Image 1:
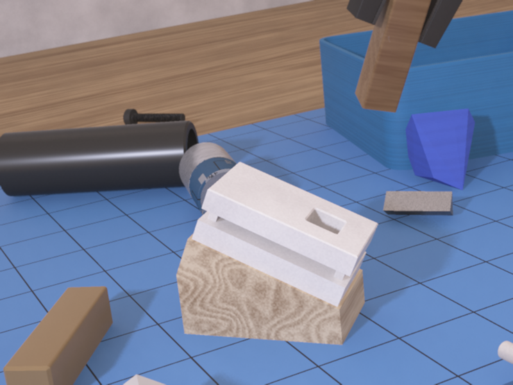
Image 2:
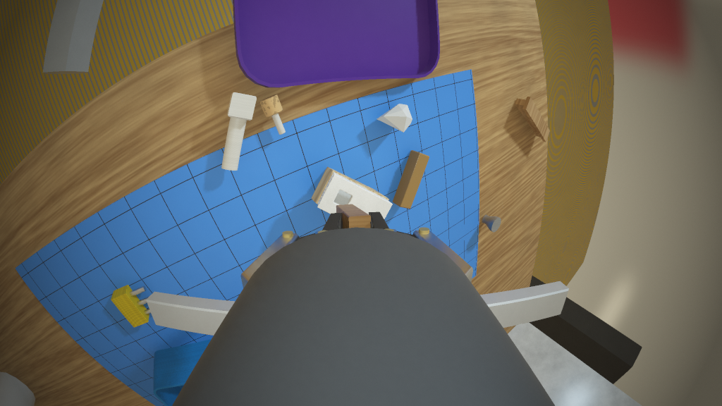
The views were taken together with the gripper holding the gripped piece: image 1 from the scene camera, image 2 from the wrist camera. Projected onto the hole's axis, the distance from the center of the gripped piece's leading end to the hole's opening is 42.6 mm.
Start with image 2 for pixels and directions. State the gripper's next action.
Tilt the gripped piece's back end 6.0 degrees left and 3.6 degrees down in the image, pivoting on its tip. Roll it 29.5 degrees clockwise, as seen from its back end. Move the gripped piece 1.4 mm right and 1.2 mm up in the image. Then push it straight in.
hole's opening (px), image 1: [326, 220]
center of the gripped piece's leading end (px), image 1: [375, 102]
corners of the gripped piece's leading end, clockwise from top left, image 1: [354, 92], [387, 96], [396, 112], [362, 108]
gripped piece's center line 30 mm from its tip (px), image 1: [402, 10]
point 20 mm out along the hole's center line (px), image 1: [346, 167]
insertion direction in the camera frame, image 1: [-0.30, 0.85, 0.43]
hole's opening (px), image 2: [343, 199]
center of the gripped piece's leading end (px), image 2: [345, 213]
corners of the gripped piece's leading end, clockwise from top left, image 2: [336, 205], [353, 203], [353, 221], [336, 222]
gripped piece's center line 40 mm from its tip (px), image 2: [359, 226]
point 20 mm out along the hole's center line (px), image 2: [344, 204]
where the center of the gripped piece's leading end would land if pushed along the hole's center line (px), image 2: [341, 200]
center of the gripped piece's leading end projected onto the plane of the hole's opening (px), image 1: [329, 219]

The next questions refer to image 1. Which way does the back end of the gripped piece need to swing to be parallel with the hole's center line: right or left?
right
